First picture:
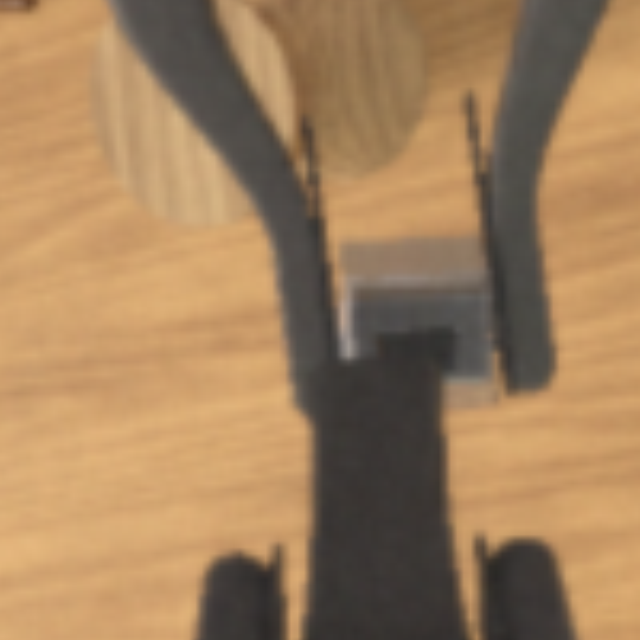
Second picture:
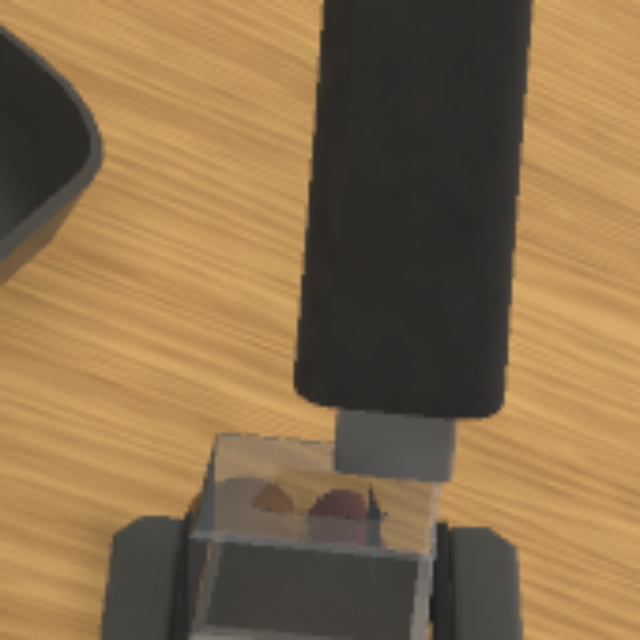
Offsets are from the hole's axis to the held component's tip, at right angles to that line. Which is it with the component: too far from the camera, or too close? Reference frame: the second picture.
Too far from the camera, 2.0 mm.
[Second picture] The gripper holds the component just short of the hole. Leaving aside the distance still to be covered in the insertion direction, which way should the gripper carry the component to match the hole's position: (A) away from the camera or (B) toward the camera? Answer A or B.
B
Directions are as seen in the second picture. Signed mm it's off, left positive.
-4.3 mm
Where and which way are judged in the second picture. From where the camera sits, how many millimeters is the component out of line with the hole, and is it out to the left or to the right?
4.3 mm, to the right
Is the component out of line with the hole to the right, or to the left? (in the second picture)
right
